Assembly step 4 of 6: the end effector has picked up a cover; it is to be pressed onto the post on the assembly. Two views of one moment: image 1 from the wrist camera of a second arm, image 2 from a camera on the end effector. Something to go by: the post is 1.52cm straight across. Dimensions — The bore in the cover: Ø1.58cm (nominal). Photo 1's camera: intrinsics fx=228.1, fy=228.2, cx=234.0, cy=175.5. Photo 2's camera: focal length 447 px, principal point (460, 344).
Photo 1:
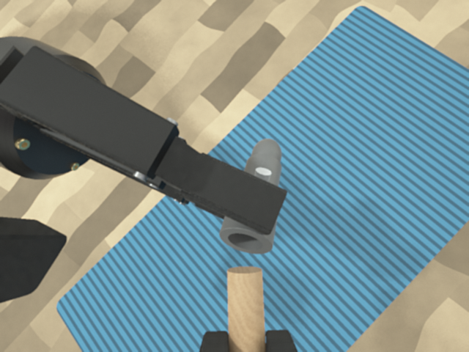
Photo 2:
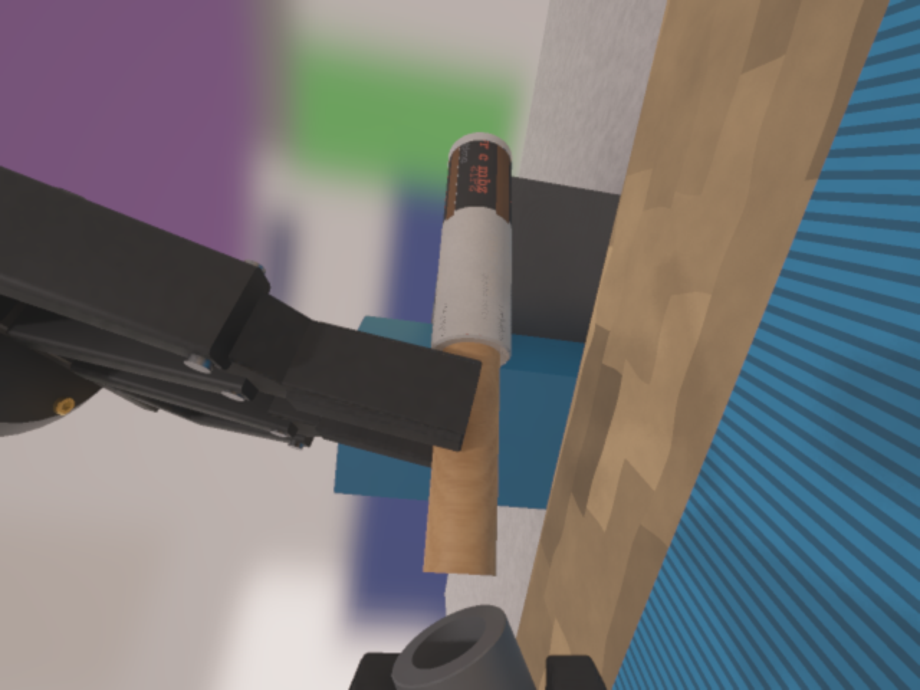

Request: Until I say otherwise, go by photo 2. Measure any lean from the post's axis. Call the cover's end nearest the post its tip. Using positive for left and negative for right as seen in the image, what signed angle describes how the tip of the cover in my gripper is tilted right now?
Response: 26°
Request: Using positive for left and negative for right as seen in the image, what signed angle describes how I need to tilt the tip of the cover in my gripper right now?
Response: -26°
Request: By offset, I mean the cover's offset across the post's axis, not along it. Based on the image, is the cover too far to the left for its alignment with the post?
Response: Yes
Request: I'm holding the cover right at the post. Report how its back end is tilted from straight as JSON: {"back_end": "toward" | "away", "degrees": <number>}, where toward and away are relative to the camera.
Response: {"back_end": "away", "degrees": 19}
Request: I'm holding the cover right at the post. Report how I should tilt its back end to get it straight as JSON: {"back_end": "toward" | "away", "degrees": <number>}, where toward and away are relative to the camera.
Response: {"back_end": "toward", "degrees": 19}
